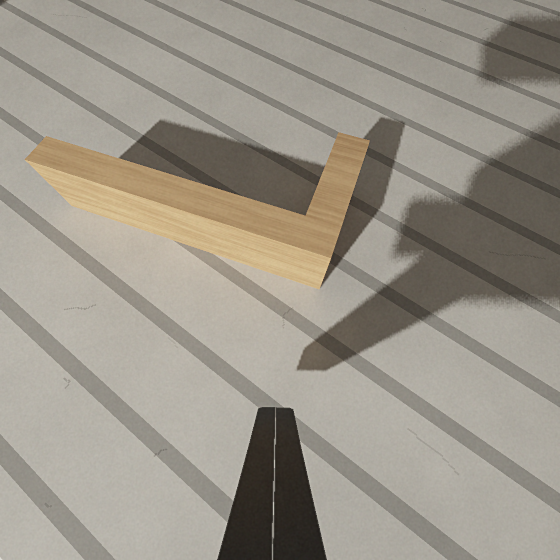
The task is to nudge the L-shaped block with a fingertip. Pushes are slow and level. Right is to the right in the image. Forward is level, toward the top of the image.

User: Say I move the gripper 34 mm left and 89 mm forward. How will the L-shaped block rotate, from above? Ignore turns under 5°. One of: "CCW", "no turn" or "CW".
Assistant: CW

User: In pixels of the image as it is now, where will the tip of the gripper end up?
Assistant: [202, 203]

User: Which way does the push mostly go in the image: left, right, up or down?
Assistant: up

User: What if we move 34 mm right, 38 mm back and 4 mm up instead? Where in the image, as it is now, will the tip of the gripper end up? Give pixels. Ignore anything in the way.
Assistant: [393, 556]
